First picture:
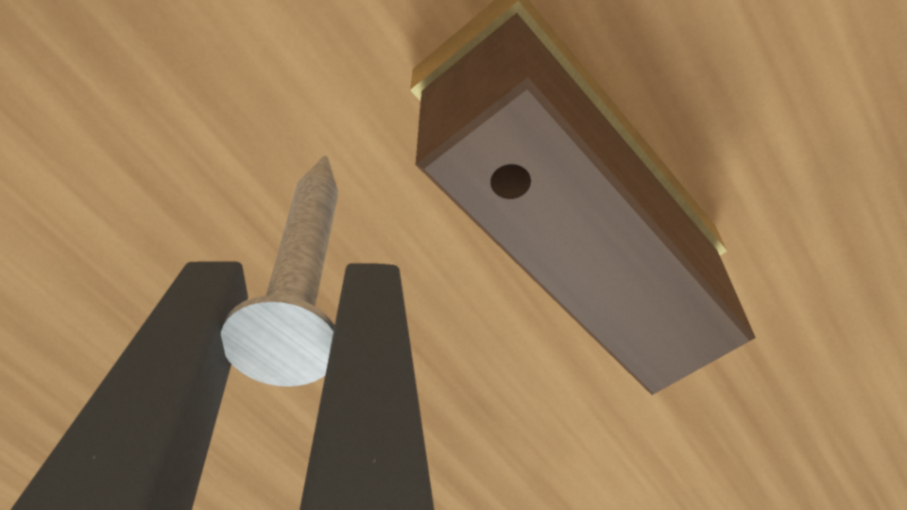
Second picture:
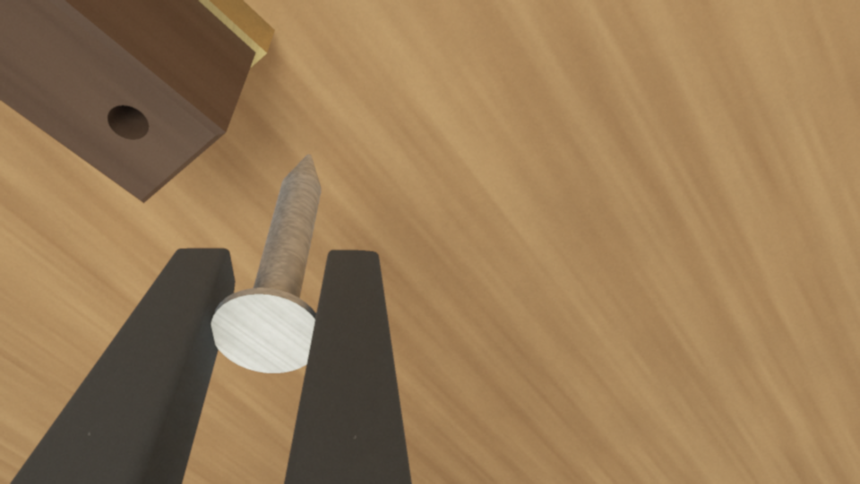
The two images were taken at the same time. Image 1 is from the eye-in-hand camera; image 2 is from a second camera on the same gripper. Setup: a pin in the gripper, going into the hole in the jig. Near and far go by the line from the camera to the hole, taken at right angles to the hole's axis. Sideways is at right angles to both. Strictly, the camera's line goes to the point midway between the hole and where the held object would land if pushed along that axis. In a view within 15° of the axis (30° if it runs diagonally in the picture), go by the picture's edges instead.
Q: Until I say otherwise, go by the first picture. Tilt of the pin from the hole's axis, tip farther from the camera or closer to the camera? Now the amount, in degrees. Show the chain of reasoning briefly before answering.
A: If it were straight, the pin would be seen about 30° from end-on
It's seen about 33° from end-on
Its rear end leans 33 - 30 = 3° farther from the camera, so its tip points closer to the camera
So: Closer, 3°

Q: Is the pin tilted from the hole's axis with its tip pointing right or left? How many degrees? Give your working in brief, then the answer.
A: Tip at (325, 158)
30 mm back along its center line: (288, 311)
If it were straight, that would be at (287, 301)
The difference has a component of 0.3 px left
At about 9.81 px/mm, that's 0.3 / 9.81 = 0.0 mm
Its rear end leans asin(0.0 / 30) = 0° that way
So: 0°

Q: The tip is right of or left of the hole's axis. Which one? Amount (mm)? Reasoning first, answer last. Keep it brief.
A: Tip at (325, 158), hole at (510, 181)
Gap along the axis ≈ 1.4 mm
Pushed straight in, it lands at (326, 152)
Its miss has a component of 185.7 px left
Scale that way ≈ 7.45 px/mm
Offset = 185.7 / 7.45 = 24.9 mm
So: Left, 24.9 mm

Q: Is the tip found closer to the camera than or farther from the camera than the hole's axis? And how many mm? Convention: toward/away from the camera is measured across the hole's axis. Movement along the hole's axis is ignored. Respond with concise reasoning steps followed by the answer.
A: The first picture: tip at (325, 158), hole at (510, 181)
The second picture: tip at (309, 156), hole at (128, 122)
Let g be the gap along the axis, d the offset away from the first picture's camera, and s the offset to the right in the first picture
s ≈ -24.9 mm
In the first picture it looks -5.7 mm out along the axis: 0.51 g + 0.84 d + 0.18 s = -5.7
In the second picture it looks -7.6 mm out along the axis: 0.62 g - 0.67 d + 0.4 s = -7.6
Solving: g = 1.4 mm, d = -2.3 mm
So: Closer, 2.3 mm
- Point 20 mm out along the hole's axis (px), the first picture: (519, 269)
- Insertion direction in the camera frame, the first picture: [0.00, -0.58, 0.81]
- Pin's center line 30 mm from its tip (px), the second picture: (274, 302)
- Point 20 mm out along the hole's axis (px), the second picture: (77, 214)
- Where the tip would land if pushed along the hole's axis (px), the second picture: (310, 150)

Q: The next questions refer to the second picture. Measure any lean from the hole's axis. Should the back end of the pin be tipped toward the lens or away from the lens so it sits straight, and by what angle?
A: Away from the lens, 2°

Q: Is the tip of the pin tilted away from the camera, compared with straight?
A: Yes
